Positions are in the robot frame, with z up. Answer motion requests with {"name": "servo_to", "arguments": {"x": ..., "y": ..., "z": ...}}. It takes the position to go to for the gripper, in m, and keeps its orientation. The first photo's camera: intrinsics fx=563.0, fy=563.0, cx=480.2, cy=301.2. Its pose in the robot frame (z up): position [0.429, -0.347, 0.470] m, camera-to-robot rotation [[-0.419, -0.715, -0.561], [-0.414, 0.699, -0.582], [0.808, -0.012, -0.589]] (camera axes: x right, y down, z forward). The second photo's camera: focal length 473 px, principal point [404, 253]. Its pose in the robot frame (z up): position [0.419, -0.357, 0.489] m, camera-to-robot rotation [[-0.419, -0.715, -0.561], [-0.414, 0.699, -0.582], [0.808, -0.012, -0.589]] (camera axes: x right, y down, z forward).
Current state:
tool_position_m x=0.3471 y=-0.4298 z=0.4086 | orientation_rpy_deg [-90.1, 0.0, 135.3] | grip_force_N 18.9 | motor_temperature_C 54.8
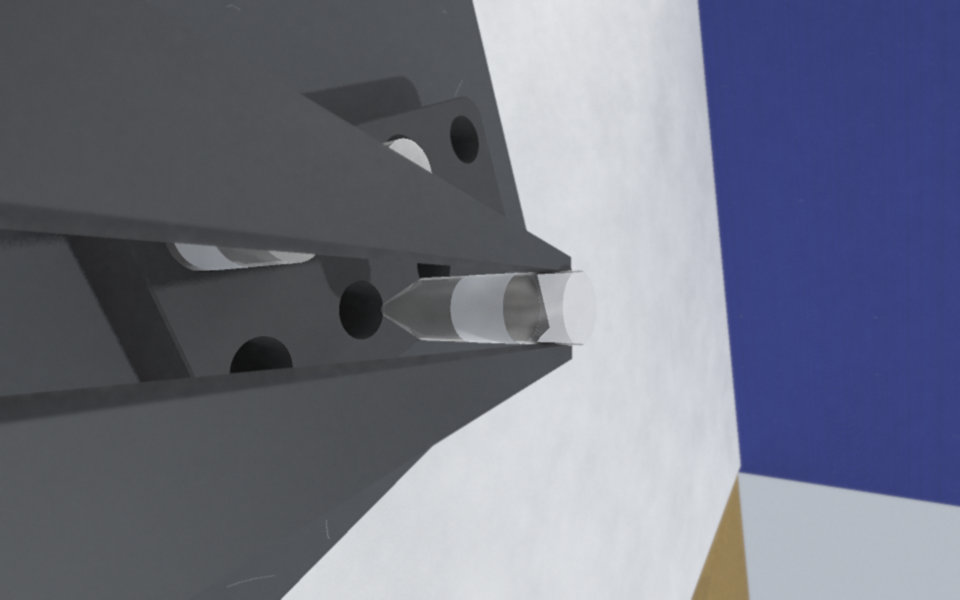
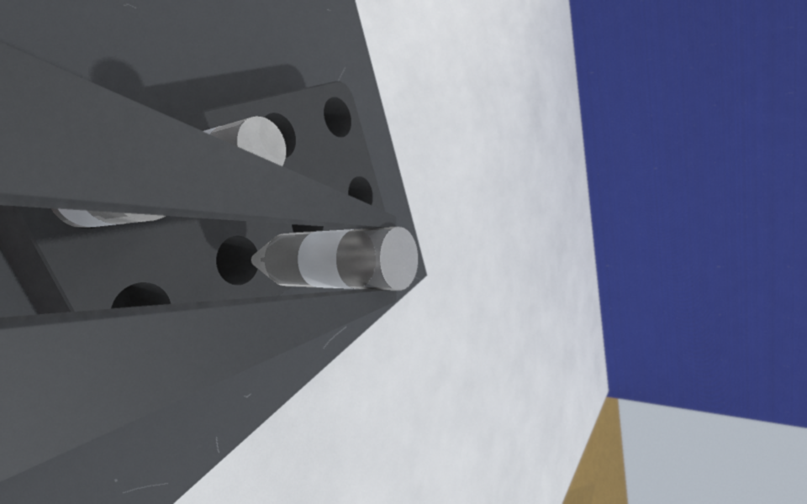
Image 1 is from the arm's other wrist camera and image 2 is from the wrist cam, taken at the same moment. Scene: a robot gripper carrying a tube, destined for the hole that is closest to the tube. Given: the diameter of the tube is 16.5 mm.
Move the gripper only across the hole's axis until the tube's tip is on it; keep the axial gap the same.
{"name": "servo_to", "arguments": {"x": 0.3469, "y": -0.4298, "z": 0.4086}}

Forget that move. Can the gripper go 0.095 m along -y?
{"name": "servo_to", "arguments": {"x": 0.3471, "y": -0.5248, "z": 0.4086}}
